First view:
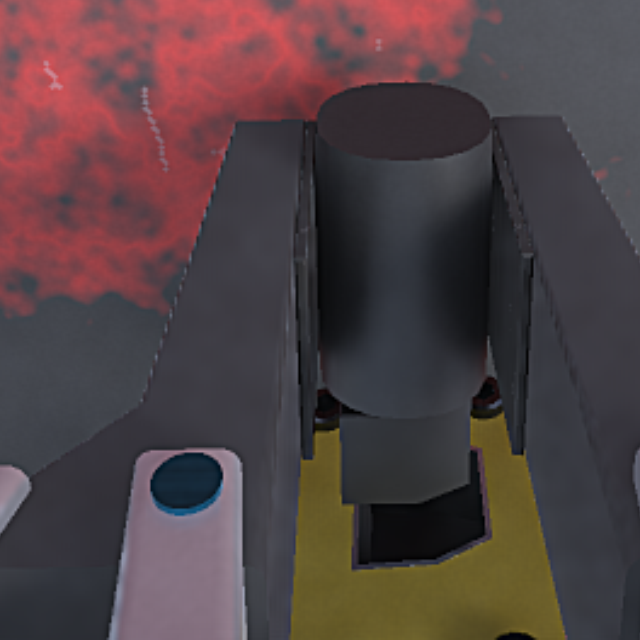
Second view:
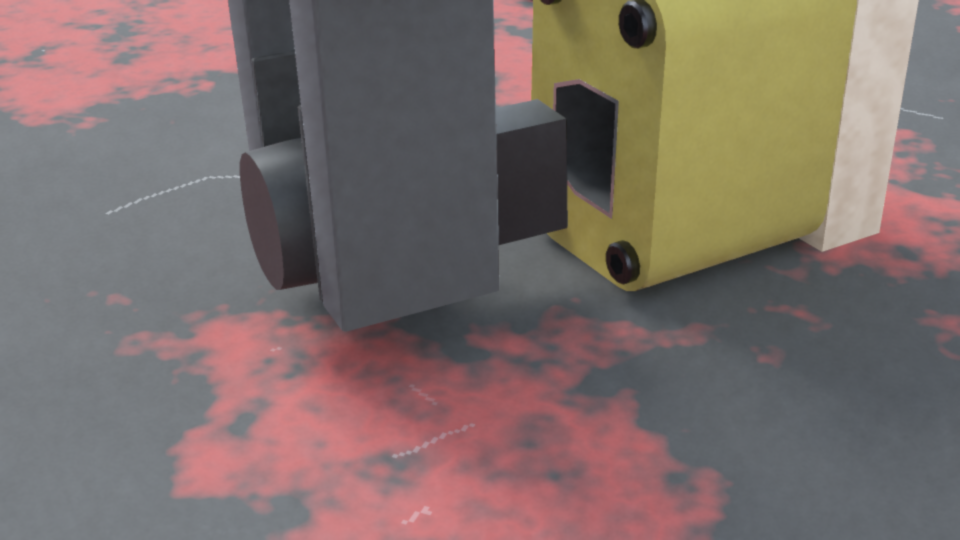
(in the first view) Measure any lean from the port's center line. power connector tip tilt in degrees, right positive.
-6
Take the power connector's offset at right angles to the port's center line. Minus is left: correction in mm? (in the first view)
1 mm
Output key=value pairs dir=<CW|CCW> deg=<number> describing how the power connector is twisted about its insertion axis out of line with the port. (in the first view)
dir=CCW deg=2
